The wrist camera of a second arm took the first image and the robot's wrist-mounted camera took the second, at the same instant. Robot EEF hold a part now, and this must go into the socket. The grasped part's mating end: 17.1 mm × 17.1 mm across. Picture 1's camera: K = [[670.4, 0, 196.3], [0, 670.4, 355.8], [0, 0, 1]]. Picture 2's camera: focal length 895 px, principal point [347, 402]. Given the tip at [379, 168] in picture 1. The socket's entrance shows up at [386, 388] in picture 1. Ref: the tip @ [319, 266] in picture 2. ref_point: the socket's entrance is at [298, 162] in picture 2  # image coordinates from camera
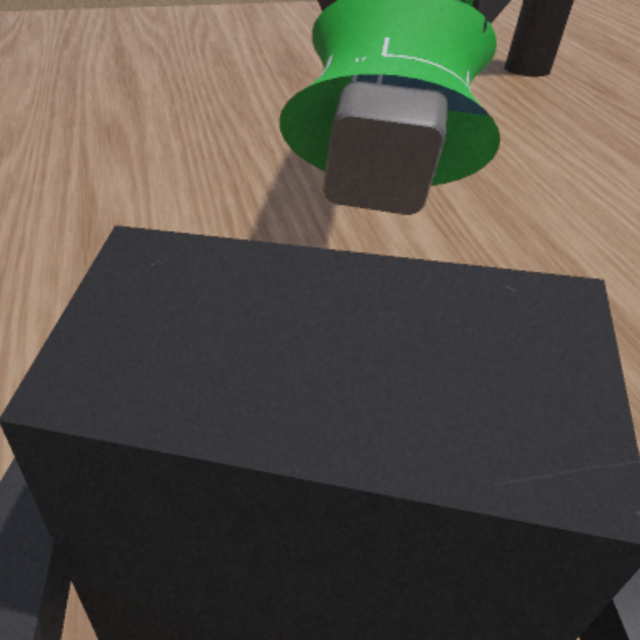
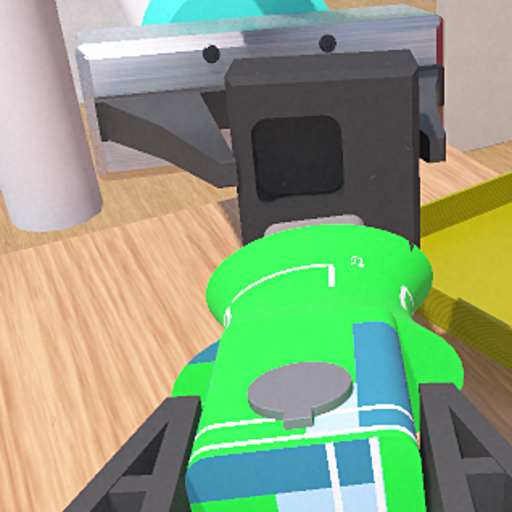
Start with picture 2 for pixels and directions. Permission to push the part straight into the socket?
No. Roll the part 4° clockwise, as seen from its rear end. Shift the part 5 mm to the left and 4 mm toward the viewer. Then guide it straight in.
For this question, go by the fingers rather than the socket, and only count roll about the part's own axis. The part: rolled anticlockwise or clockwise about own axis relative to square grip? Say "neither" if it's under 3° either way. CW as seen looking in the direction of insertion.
Anticlockwise
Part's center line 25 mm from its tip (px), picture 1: [392, 93]
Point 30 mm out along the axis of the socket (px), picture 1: [405, 222]
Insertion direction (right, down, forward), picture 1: [-0.27, 0.71, -0.65]
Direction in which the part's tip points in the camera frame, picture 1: [-0.27, 0.73, -0.63]
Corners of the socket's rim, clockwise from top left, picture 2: [249, 119], [340, 114], [345, 203], [258, 208]
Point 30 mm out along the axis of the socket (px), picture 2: [294, 204]
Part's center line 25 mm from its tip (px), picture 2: [318, 323]
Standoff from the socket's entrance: 51 mm
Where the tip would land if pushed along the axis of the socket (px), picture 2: [320, 182]
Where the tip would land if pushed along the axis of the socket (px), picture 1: [337, 409]
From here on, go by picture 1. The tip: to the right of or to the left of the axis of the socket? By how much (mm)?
5 mm left
